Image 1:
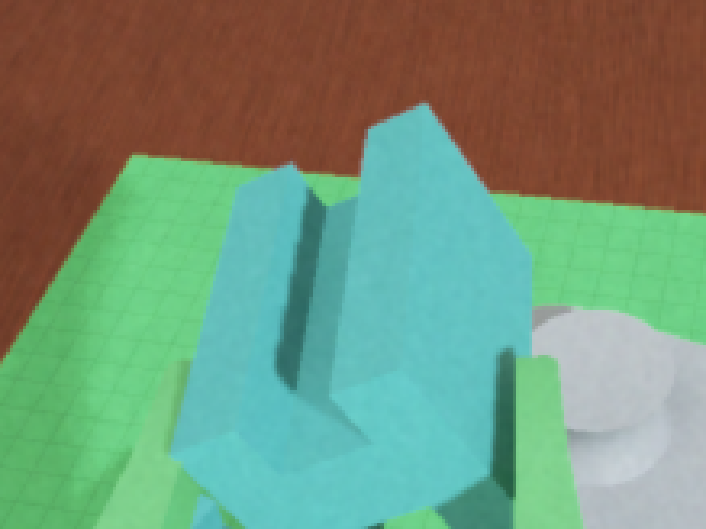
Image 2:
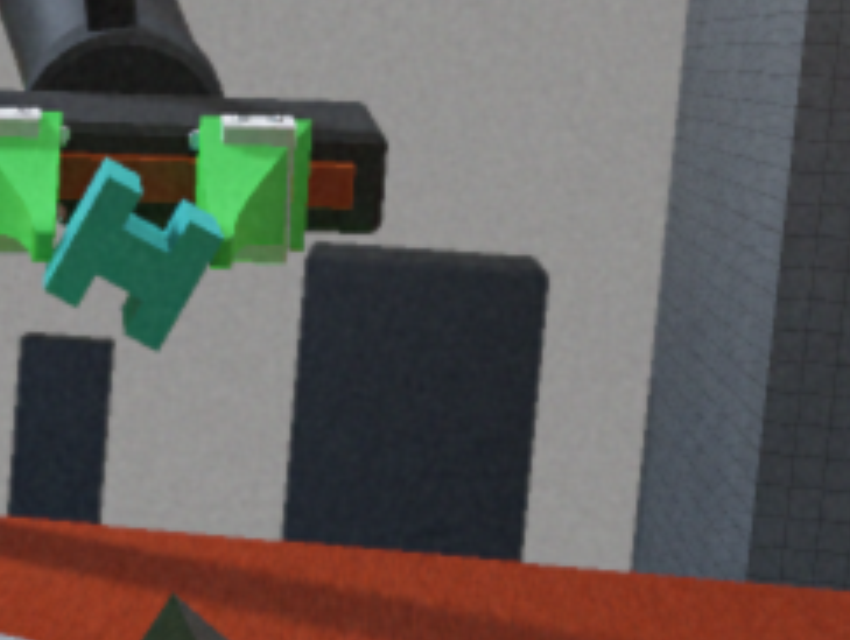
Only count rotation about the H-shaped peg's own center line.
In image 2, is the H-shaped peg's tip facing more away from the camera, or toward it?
toward
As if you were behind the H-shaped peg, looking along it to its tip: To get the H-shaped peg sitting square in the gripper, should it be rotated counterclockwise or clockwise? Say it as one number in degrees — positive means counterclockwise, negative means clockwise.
-27
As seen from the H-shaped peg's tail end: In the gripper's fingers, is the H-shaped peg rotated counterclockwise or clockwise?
counterclockwise
